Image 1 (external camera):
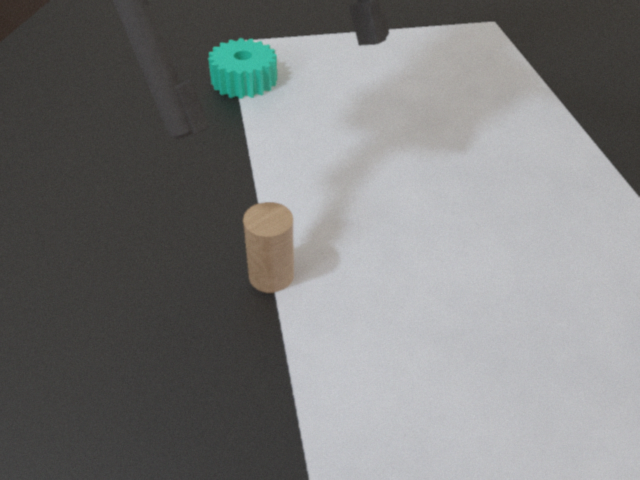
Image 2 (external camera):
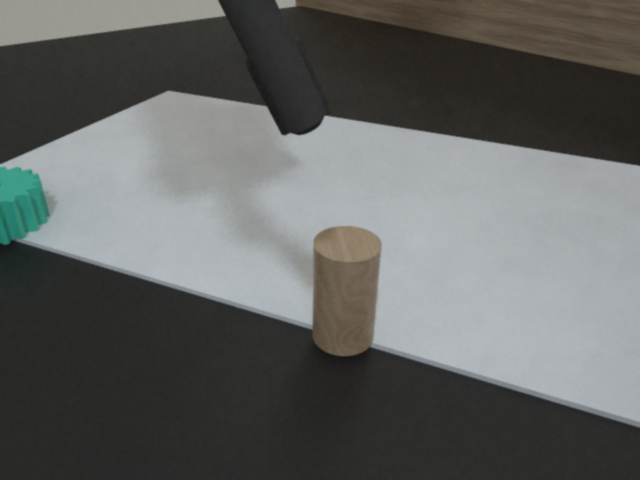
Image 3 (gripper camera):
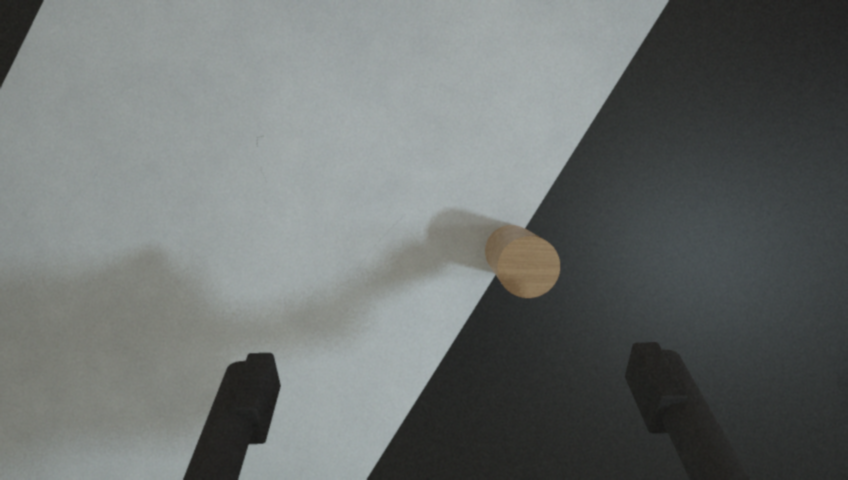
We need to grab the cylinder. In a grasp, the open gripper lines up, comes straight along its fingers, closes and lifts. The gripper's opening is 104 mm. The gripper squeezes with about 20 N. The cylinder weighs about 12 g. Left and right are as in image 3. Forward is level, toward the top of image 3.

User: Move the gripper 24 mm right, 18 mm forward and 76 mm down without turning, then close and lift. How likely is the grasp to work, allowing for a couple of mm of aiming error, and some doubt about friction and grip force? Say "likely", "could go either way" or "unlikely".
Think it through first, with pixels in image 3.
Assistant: Open fingertips: (377, 264) and (618, 257)
Their height above the table: 22 mm
Way in: clear.
The fingers overlap it by 24 mm from their tips.
Width at the pads: 24 mm
Once gripped, the pads press on it head-on.
Weight: about 12 g
Center of mass: (519, 258)
The pads can hold that.
Answer: likely
